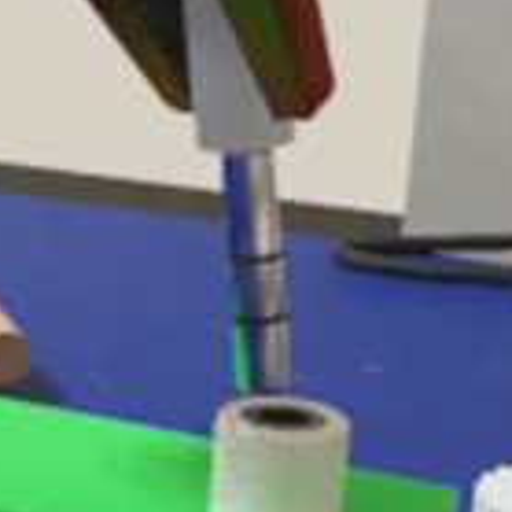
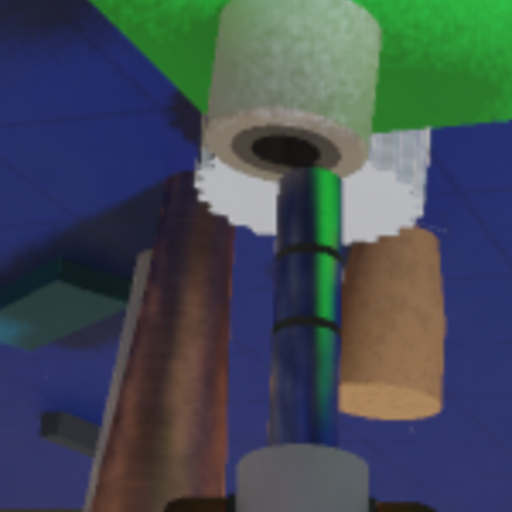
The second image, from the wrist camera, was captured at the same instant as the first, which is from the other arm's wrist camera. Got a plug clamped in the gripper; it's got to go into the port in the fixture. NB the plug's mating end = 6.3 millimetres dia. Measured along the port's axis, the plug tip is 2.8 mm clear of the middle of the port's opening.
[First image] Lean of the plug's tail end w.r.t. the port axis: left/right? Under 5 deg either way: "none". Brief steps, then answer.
Leading end at (264, 390)
30 mm back along its center line: (246, 143)
If it were straight, that would be at (284, 142)
The difference has a component of 37.5 px left
At about 8.7 px/mm, that's 37.5 / 8.7 = 4.3 mm
Its tail end leans asin(4.3 / 30) = 8° that way, so its leading end points right
=> left

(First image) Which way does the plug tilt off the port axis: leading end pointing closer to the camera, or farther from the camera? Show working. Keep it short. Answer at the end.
If it were straight, the plug would be seen about 73° from end-on
It's seen about 71° from end-on
Its tail end leans 73 - 71 = 2° closer to the camera, so its leading end points farther from the camera
=> farther

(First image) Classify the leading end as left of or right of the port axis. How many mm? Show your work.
Leading end at (264, 390), port at (283, 417)
Gap along the axis ≈ 2.8 mm
Pushed straight in, it lands at (262, 412)
Its miss has a component of 21.2 px left
Scale that way ≈ 8.24 px/mm
Offset = 21.2 / 8.24 = 2.6 mm
=> left, 2.6 mm

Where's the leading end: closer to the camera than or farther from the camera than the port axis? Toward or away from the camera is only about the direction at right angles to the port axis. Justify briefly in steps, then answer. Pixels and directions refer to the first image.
The first image: leading end at (264, 390), port at (283, 417)
The second image: leading end at (310, 176), port at (285, 150)
Let g be the gap along the axis, d the offset away from the first image's camera, and s the offset to the right in the first image
s ≈ -2.6 mm
In the first image it looks 3.1 mm out along the axis: 0.95 g + 0.31 d = 3.1
In the second image it looks 2.7 mm across the axis (right is positive): 0.72 d - 0.7 s = 2.7
Solving: g = 2.9 mm, d = 1.2 mm
=> farther
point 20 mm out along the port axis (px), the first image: (297, 255)
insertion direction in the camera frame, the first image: [-0.06, 0.96, 0.28]
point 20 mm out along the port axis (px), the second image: (262, 345)
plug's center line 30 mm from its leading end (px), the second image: (302, 468)
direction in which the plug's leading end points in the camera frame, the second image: [0.02, -0.92, 0.39]
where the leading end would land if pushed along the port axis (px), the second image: (314, 150)

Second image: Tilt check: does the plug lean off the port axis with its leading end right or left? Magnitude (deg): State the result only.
left, 4 deg

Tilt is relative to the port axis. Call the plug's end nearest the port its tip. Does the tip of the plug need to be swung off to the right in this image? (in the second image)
Yes.

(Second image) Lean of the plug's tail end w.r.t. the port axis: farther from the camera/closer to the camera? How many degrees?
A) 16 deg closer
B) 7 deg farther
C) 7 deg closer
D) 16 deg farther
C

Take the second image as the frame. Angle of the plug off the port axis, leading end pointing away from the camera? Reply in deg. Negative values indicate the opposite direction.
7
